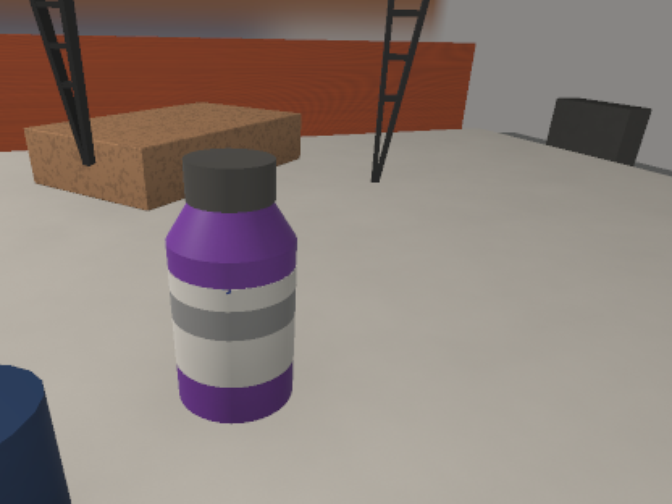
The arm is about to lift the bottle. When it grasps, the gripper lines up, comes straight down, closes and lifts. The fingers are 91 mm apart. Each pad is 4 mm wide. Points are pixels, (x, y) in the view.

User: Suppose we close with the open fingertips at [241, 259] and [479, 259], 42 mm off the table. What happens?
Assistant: A finger hits the bottle on the way in.
